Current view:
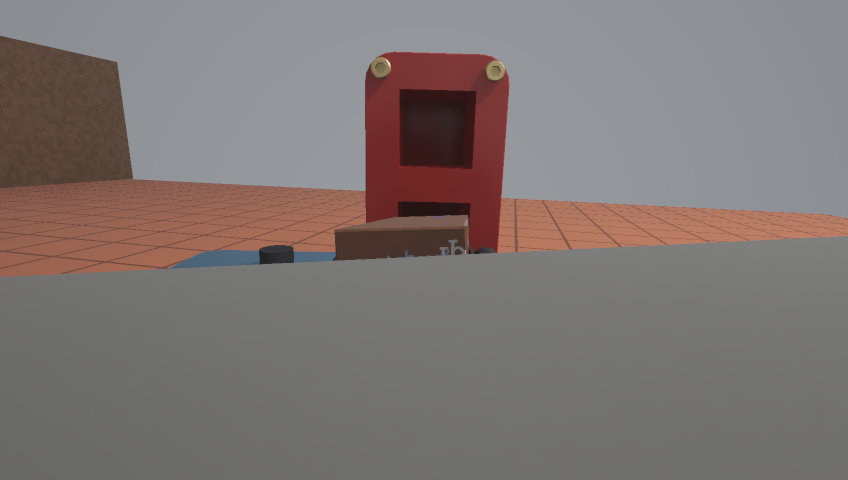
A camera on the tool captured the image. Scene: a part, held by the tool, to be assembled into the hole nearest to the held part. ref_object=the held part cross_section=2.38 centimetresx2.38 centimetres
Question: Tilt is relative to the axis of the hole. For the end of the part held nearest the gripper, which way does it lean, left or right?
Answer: left
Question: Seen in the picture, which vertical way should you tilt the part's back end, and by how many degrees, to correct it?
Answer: Down, 7°
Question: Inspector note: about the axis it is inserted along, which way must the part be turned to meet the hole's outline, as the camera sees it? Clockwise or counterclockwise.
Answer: clockwise
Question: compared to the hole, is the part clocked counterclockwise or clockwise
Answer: counterclockwise
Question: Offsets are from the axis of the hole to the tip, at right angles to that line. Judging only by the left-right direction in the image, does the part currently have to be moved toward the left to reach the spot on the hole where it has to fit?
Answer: No
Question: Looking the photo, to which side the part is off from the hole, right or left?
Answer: Left
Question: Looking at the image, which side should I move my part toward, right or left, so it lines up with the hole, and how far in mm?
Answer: Right, 1 mm
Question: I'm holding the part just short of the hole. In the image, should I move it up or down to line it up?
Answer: up
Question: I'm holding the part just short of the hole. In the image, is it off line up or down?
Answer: down
